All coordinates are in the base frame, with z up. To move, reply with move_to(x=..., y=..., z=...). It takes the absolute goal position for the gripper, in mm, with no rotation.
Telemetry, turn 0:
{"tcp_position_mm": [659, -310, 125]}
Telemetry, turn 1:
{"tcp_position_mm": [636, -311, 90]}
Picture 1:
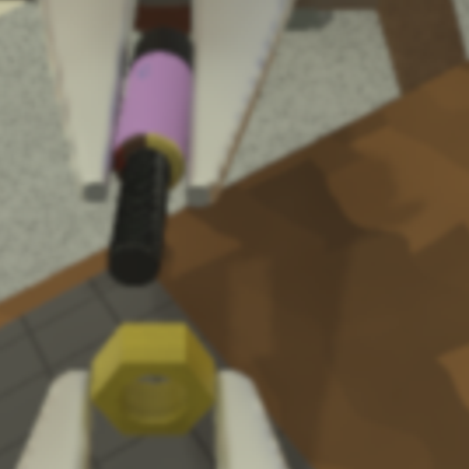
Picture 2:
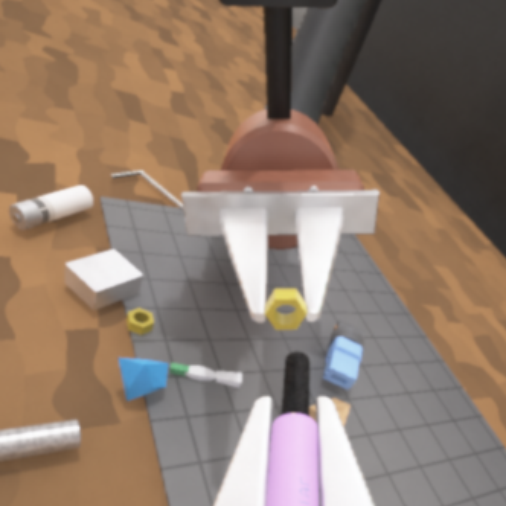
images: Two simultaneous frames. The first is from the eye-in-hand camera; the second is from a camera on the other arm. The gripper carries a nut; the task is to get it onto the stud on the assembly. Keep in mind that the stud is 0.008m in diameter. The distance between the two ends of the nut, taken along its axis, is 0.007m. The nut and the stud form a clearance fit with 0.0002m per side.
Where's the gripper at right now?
[636, -311, 90]
